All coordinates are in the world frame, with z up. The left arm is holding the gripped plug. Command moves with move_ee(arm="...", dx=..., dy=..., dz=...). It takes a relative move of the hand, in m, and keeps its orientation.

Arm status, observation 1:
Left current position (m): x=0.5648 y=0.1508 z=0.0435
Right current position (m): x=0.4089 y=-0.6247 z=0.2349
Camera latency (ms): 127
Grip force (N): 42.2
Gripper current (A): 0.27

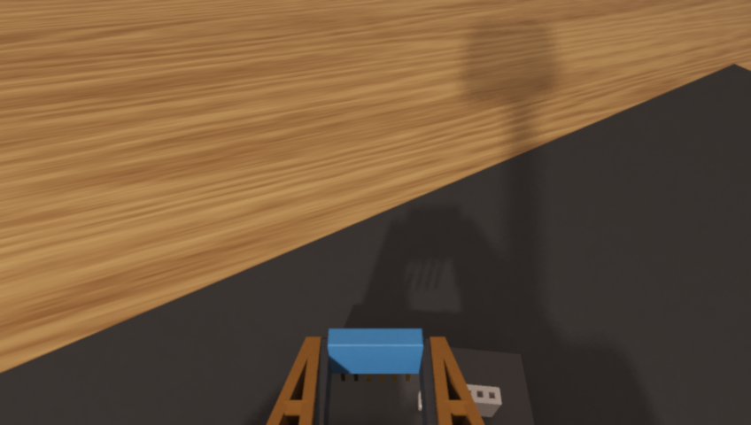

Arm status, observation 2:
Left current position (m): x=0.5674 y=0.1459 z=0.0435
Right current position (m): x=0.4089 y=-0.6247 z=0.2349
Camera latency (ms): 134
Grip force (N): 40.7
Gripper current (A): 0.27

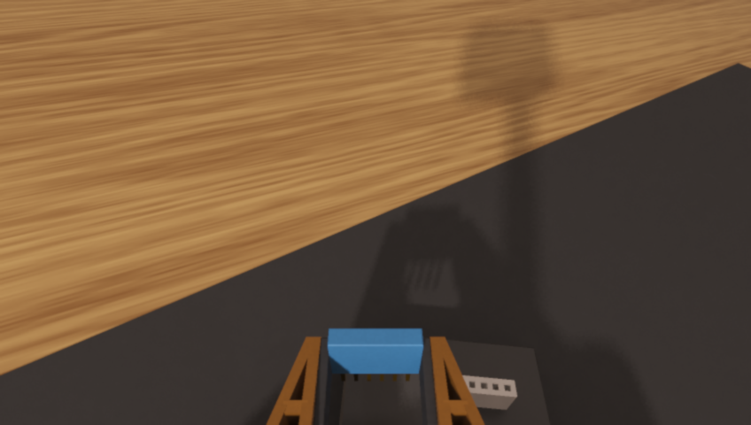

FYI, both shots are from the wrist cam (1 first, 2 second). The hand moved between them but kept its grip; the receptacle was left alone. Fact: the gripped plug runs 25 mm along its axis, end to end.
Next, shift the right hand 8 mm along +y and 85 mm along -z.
move_ee(arm="right", dx=0.0000, dy=0.0080, dz=-0.0850)

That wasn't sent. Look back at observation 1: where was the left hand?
x=0.5648 y=0.1508 z=0.0435

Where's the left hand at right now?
x=0.5674 y=0.1459 z=0.0435
